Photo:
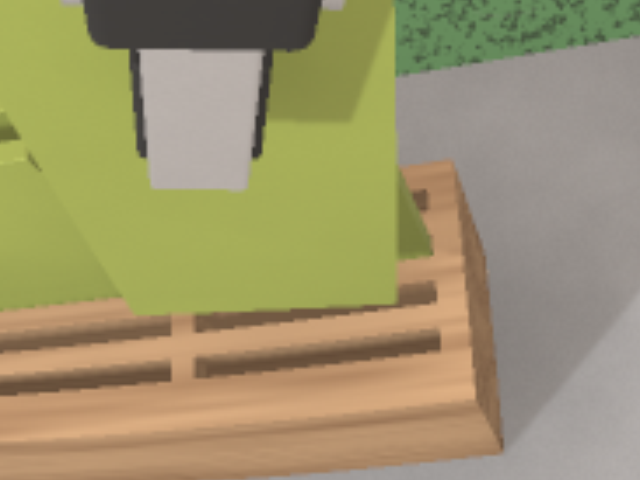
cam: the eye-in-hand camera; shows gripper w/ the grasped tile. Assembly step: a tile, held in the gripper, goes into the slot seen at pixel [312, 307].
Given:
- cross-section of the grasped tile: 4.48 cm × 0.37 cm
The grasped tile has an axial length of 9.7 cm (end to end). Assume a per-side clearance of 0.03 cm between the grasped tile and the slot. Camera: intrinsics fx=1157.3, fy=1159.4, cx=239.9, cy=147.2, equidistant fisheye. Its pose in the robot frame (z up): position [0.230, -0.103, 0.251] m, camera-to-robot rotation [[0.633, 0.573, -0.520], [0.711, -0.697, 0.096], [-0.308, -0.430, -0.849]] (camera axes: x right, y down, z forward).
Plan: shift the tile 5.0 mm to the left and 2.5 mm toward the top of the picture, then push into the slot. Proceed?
Not yet. That move goes the wrong way. Swing the tile's tail end 11° to the left, pivoting on its leading end. Shift the tile 5.0 mm to the right and 2.5 mm toward the top of the picture. Then slide it straight in.

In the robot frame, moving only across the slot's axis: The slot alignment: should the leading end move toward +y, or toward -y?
+y

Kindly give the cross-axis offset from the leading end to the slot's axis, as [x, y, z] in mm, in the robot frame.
[1.4, 5.4, 0.0]

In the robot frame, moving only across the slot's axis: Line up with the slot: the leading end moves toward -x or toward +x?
+x

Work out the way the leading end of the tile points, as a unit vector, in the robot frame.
[-0.13, -0.14, -0.98]
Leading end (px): x=264, y=300
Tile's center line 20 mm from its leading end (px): x=250, y=257
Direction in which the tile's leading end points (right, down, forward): [0.12, 0.45, 0.89]
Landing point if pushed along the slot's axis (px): x=285, y=323
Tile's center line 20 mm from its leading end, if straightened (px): x=226, y=259
